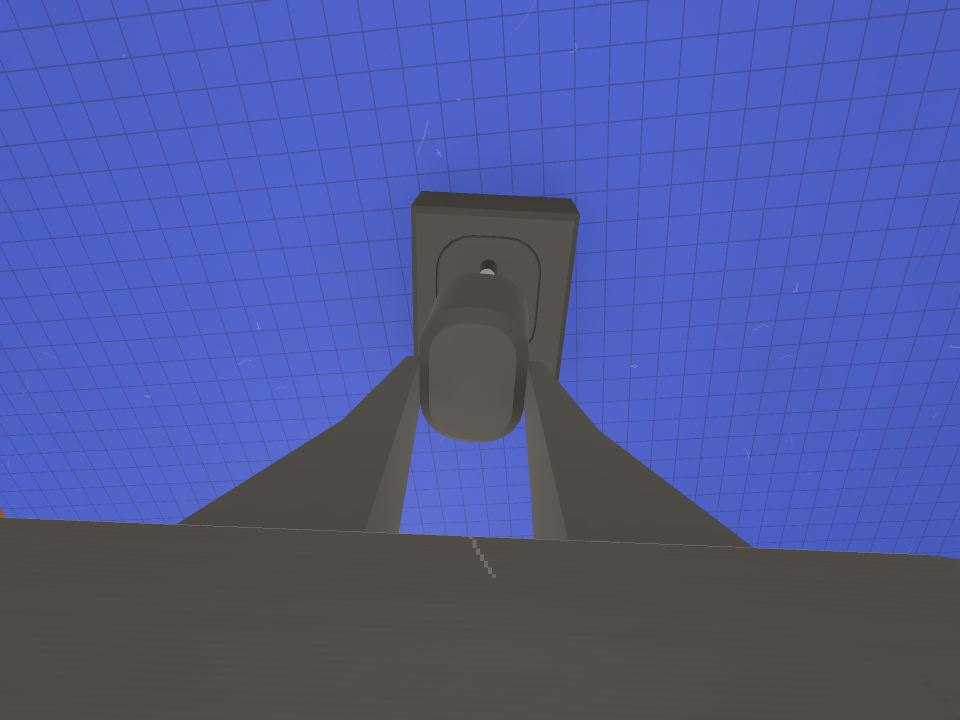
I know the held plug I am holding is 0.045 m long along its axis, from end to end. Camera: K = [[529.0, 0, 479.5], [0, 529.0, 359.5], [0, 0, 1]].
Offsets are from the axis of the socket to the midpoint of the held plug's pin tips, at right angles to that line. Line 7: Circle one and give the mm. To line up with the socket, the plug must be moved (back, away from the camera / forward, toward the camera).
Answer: Forward, toward the camera, 0.9 mm
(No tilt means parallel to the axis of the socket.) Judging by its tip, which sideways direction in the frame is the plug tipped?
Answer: Right
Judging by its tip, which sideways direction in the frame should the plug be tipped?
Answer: Left
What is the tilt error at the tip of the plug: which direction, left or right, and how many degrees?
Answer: Right, 2.3°
